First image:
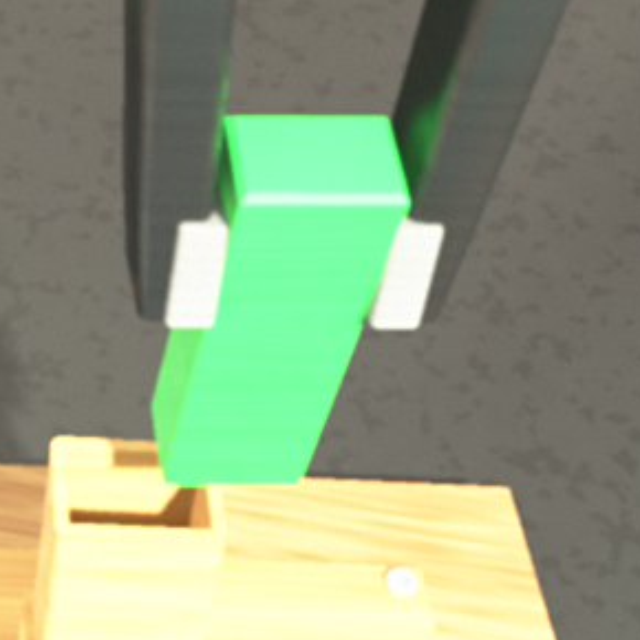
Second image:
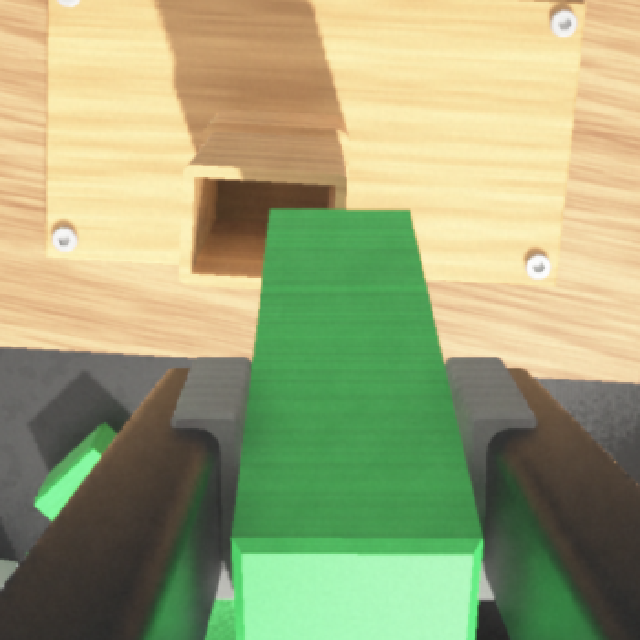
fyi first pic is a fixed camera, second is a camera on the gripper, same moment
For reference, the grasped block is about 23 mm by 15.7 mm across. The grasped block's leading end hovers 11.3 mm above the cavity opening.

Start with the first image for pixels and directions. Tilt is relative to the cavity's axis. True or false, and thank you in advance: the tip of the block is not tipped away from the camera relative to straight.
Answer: False

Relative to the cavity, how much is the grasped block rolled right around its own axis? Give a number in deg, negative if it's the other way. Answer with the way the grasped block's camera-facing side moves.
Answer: 3.4
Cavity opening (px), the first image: (137, 488)
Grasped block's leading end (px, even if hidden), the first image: (223, 447)
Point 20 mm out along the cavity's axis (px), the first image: (150, 409)
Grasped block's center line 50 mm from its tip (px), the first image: (278, 275)
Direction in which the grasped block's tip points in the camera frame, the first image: [-0.02, 0.65, 0.76]
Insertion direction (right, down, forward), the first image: [-0.02, 0.78, 0.62]
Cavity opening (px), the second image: (262, 230)
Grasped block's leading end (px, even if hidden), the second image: (339, 250)
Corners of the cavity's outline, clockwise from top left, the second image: (194, 176), (336, 185), (329, 282), (190, 274)
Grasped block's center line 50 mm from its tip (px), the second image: (348, 431)
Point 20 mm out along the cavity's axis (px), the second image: (255, 259)
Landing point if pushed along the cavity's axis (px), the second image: (338, 234)
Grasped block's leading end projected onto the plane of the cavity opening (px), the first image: (214, 491)

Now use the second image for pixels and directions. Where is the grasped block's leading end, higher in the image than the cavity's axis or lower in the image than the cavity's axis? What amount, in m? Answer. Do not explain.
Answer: Lower, 0.0007 m

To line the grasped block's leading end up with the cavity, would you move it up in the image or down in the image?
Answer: Up
